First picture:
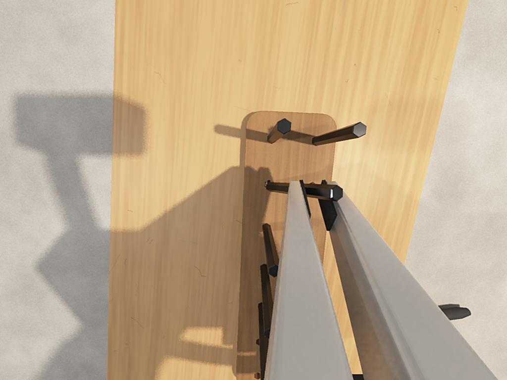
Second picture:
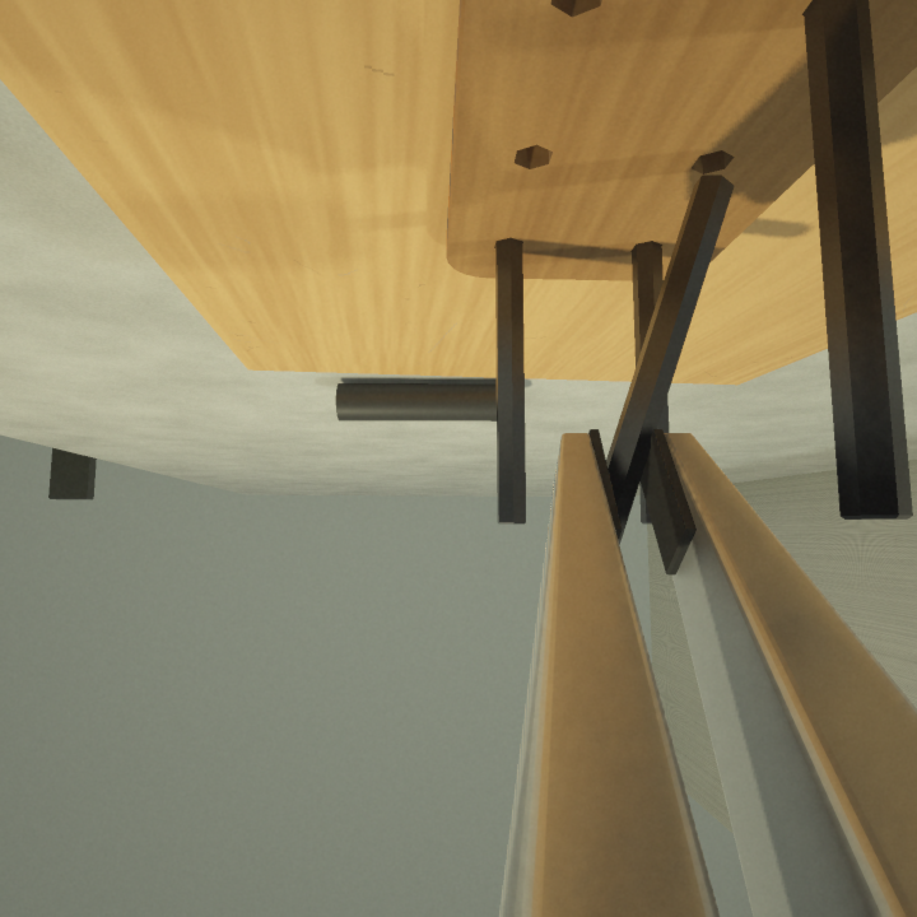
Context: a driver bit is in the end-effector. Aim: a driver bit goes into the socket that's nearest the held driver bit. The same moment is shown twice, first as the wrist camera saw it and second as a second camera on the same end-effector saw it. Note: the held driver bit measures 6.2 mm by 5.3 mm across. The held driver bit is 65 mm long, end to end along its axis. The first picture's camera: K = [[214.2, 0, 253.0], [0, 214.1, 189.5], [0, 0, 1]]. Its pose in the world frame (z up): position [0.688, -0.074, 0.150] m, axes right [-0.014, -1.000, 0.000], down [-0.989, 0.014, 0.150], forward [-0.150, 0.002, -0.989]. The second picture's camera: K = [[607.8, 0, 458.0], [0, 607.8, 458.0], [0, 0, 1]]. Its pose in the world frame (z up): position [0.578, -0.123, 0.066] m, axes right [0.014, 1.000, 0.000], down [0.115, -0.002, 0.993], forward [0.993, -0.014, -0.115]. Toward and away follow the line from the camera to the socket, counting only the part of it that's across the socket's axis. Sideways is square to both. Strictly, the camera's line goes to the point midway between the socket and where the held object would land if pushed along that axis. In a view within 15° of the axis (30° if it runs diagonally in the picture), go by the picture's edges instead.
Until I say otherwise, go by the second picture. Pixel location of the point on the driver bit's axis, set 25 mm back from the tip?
[667, 332]
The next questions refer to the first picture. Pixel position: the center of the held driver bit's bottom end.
[269, 186]
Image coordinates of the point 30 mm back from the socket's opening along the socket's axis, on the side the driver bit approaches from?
[273, 191]
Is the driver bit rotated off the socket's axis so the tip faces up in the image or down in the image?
Down
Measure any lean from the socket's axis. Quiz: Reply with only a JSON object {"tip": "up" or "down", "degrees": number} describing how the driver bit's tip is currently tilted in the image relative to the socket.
{"tip": "down", "degrees": 5}
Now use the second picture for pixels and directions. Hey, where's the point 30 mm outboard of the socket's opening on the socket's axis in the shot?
[721, 343]
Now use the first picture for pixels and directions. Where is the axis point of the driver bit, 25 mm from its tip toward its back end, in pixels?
[287, 188]
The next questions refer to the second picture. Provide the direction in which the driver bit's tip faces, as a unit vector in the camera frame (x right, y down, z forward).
[0.31, -0.95, 0.02]
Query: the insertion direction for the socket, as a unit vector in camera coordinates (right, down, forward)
[0.00, -0.99, 0.12]
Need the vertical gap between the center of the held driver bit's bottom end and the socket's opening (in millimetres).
4.1
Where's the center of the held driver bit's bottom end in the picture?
[714, 183]
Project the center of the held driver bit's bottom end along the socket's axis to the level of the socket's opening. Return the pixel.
[713, 159]
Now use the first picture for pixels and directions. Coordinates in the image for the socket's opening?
[269, 184]
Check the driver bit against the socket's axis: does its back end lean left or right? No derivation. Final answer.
Right
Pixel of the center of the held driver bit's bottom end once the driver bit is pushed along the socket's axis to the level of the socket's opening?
[269, 185]
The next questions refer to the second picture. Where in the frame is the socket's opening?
[712, 162]
